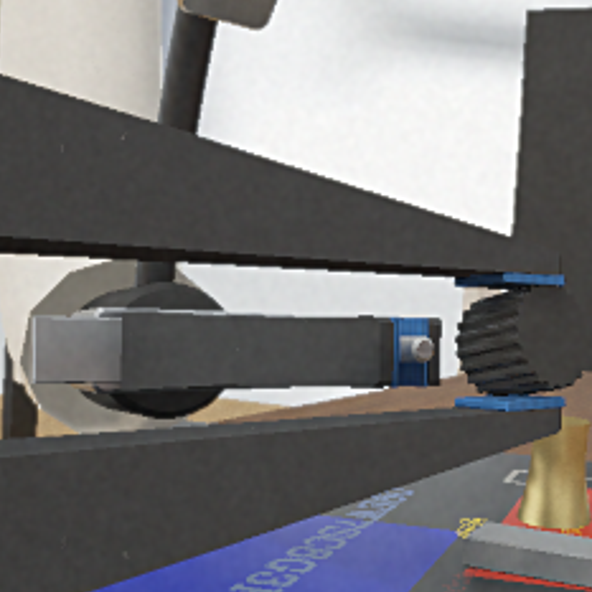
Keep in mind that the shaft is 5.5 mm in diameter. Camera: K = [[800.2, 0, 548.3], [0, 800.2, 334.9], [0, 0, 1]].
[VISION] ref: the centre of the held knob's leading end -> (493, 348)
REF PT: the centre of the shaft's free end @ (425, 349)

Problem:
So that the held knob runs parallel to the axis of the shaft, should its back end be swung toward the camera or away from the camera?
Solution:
Toward

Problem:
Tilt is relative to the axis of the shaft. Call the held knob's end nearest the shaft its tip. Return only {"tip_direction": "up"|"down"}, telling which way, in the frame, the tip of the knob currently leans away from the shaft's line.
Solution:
{"tip_direction": "down"}

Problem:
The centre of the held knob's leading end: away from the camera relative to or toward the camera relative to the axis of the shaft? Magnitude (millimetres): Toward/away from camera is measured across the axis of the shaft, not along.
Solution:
Away, 3.1 mm

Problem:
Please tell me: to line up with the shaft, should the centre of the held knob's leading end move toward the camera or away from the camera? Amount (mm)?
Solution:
Toward, 3.1 mm

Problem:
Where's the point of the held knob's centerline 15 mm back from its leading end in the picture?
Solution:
(549, 335)

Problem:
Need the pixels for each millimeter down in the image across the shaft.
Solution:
4.7

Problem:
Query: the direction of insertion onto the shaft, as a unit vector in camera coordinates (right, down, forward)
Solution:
[-0.67, 0.01, 0.74]

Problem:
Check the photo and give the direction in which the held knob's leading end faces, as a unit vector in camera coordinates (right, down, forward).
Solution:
[-0.72, 0.16, 0.67]

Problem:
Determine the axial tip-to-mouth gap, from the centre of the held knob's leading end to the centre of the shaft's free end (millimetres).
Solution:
19.5 mm

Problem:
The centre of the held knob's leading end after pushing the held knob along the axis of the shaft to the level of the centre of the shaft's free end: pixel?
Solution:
(437, 348)
